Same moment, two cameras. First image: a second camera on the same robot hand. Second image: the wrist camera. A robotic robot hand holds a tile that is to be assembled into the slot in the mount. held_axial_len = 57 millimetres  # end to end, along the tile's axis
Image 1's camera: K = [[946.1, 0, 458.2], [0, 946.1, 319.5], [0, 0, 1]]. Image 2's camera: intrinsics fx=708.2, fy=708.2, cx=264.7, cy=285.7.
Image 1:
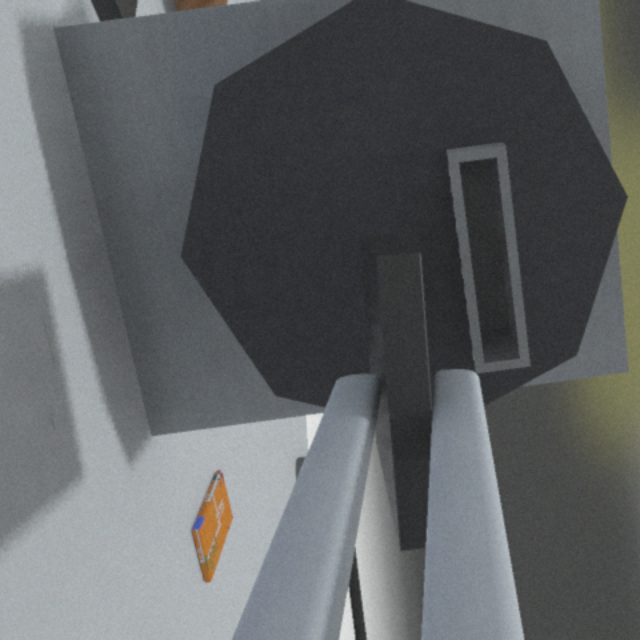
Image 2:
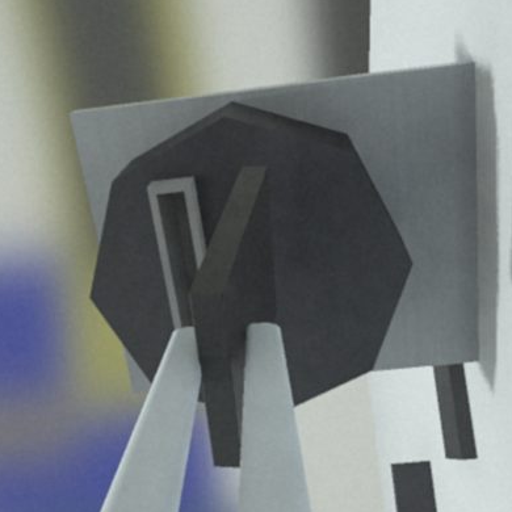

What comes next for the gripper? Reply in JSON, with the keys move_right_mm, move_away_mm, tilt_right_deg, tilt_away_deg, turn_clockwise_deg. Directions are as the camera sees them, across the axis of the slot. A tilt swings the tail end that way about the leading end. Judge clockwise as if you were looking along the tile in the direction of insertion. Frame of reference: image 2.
{"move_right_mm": -18.0, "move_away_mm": 17.1, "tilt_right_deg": 3, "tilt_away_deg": -10, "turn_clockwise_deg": -4}
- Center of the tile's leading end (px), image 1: (382, 340)
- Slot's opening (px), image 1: (490, 263)
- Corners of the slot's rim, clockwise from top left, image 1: (458, 162), (496, 157), (520, 358), (484, 363)
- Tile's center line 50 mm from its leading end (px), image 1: (405, 394)
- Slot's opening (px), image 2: (183, 267)
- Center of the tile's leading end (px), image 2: (260, 242)
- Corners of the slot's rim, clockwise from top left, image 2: (156, 194), (184, 190), (209, 334), (183, 336)
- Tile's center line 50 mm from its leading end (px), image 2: (224, 363)
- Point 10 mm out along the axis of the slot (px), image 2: (178, 280)
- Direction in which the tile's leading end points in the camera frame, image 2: [0.13, -0.52, 0.84]
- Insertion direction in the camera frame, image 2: [0.03, -0.39, 0.92]
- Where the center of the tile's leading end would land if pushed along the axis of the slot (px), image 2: (262, 226)
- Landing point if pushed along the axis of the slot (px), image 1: (385, 320)
